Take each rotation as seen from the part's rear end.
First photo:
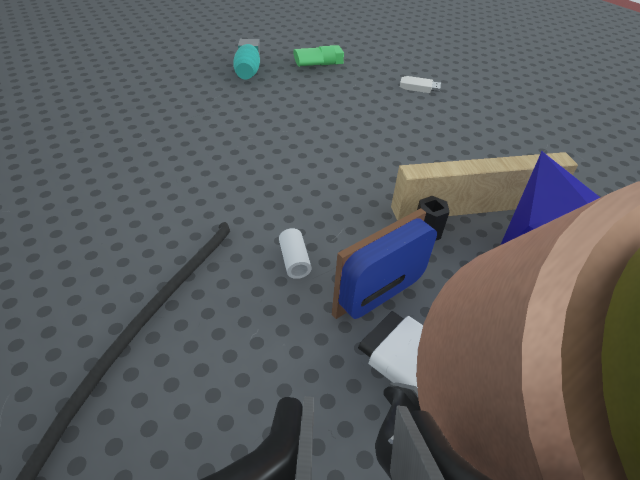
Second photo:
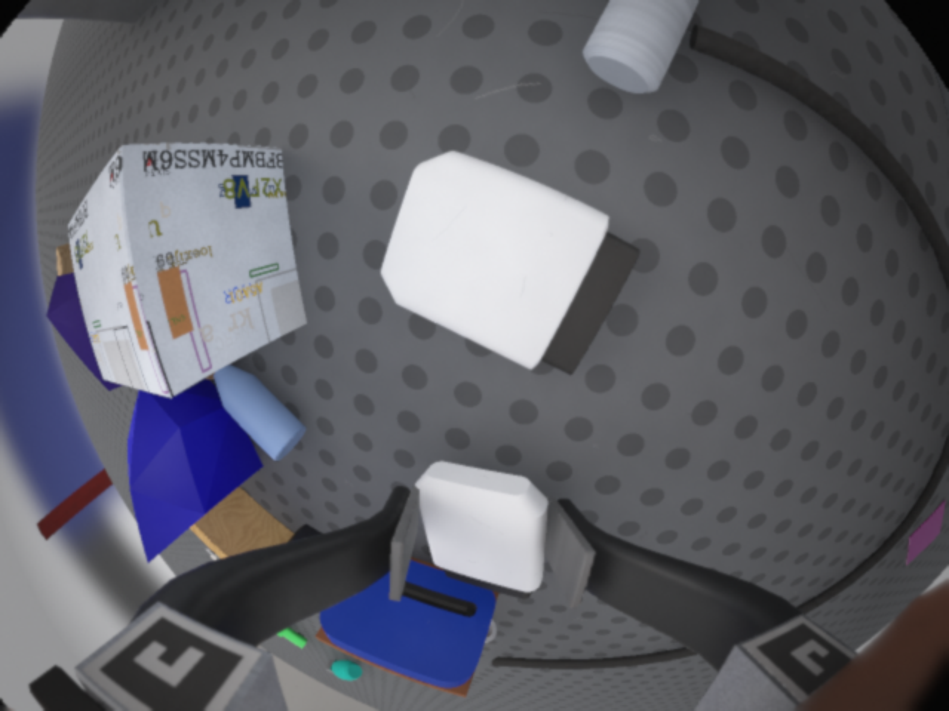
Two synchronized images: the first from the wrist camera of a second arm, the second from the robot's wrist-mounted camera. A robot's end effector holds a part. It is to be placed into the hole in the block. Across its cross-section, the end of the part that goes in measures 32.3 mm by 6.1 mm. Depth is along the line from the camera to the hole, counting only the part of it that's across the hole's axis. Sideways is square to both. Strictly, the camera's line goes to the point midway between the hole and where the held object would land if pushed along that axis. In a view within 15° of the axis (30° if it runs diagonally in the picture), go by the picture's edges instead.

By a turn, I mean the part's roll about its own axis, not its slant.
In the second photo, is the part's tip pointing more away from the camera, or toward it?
Away
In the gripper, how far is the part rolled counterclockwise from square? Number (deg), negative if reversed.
-24
